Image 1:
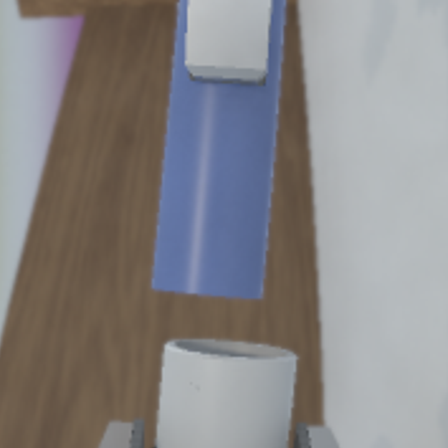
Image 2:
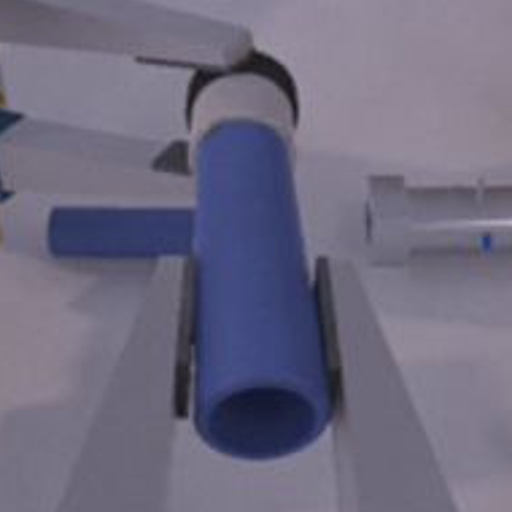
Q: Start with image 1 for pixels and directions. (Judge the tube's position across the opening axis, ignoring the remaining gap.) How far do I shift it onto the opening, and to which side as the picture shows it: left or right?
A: 4 mm to the right
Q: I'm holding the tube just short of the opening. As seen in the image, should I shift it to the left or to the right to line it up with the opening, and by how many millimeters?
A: To the right, 4 mm
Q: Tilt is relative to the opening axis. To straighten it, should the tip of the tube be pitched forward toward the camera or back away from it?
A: The tip should be pitched back away from the camera.
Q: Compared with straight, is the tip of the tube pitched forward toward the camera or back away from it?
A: The tip is pitched forward toward the camera.
